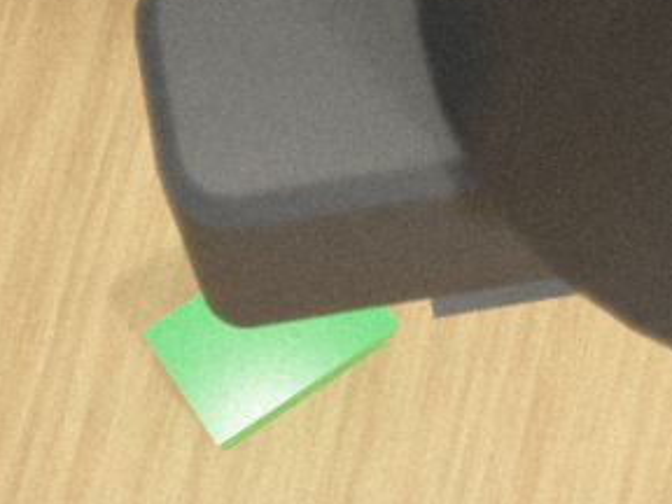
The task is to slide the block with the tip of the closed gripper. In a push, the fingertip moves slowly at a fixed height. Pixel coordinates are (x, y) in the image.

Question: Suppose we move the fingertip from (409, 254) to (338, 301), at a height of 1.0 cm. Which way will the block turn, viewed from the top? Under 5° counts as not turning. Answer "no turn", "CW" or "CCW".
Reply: no turn

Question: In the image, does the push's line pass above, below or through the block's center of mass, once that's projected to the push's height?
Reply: Through it

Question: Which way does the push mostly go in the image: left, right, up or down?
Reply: left
